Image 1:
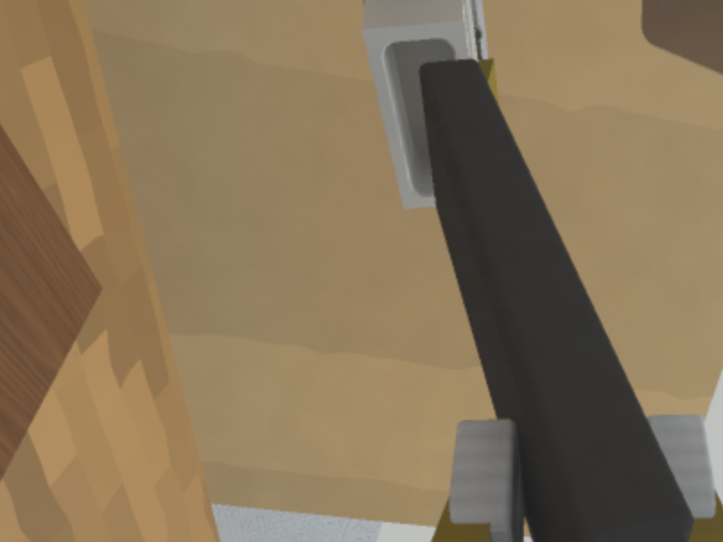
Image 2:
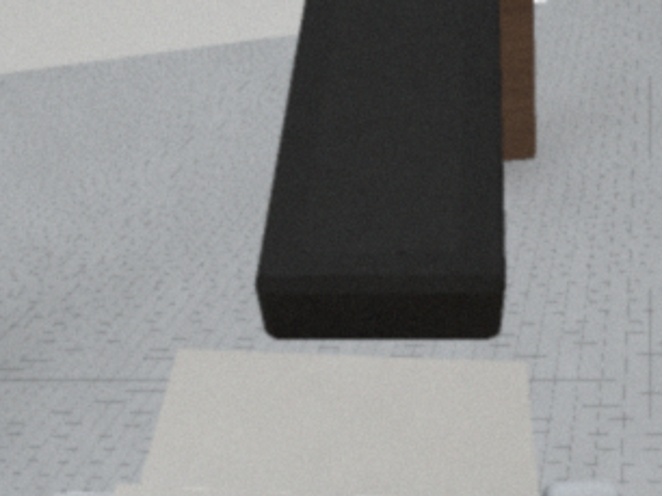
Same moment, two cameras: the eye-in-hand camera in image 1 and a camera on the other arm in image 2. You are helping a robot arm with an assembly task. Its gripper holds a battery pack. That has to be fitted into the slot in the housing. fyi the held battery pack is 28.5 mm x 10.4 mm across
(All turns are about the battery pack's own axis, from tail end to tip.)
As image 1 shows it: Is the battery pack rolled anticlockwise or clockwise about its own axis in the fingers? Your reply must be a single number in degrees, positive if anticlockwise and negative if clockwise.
-3
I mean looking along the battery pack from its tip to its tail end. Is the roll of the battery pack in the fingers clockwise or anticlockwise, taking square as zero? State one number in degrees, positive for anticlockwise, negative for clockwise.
+3
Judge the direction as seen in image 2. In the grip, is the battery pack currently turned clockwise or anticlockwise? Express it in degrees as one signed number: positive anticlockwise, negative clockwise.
+3
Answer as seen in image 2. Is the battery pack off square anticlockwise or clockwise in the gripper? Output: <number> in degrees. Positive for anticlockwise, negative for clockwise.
+3
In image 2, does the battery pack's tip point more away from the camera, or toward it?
Toward
